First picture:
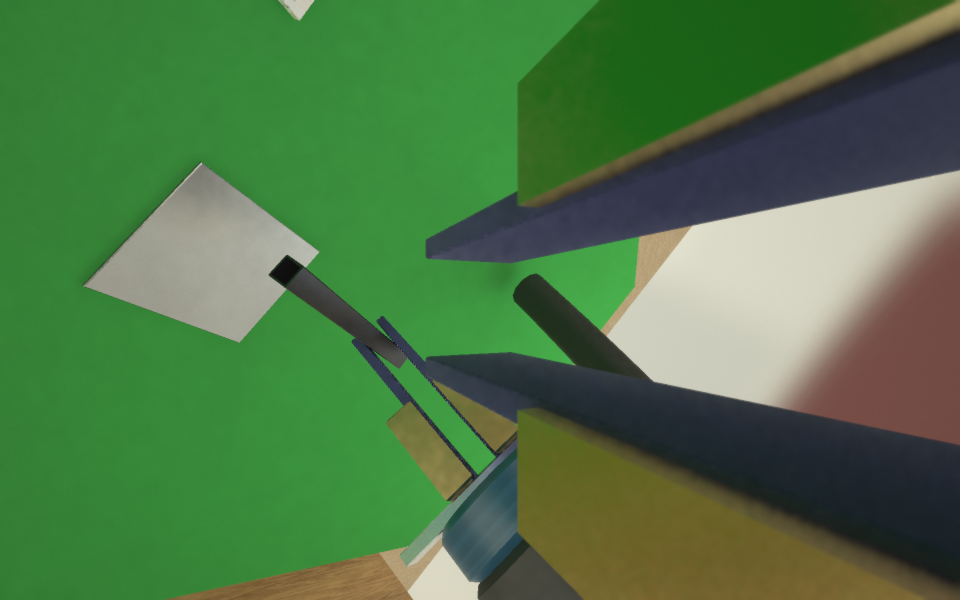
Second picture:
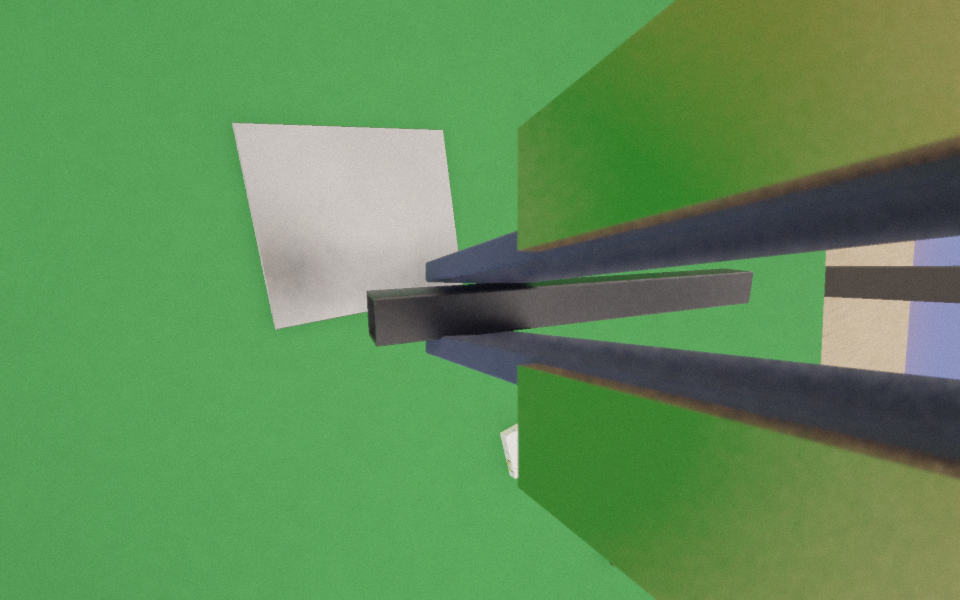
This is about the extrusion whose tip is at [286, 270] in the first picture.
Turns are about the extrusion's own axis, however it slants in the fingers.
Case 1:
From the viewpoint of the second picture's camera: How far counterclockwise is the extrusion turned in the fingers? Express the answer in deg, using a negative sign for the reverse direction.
-11
